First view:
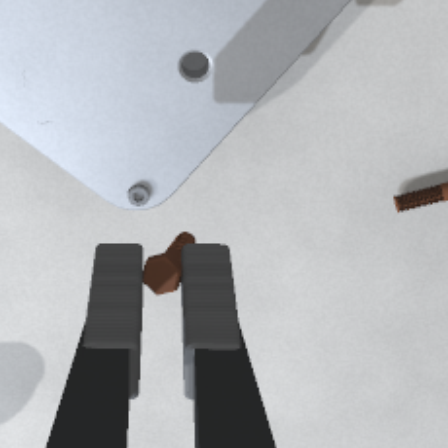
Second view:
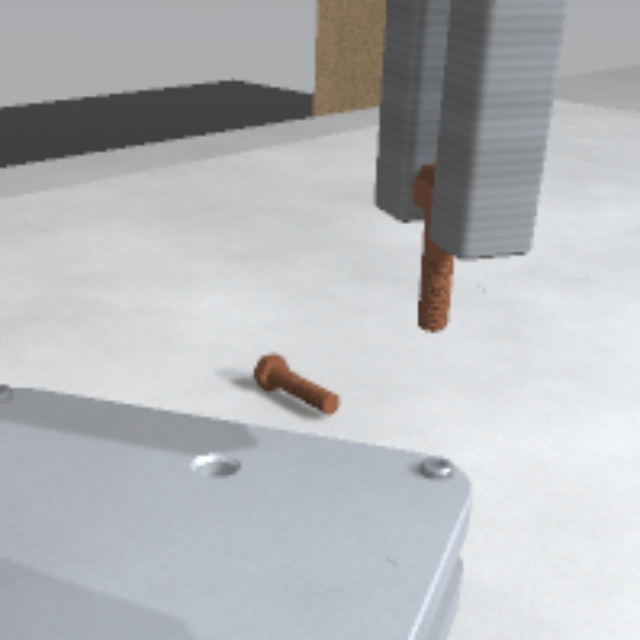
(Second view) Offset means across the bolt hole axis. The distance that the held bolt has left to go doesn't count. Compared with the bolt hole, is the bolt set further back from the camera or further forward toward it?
Further back
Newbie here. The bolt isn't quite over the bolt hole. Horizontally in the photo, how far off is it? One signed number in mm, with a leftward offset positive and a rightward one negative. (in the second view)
-27.2 mm
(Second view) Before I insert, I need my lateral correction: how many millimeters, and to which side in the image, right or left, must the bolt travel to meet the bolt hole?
27.2 mm, left
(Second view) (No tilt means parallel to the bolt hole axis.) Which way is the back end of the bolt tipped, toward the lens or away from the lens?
Toward the lens
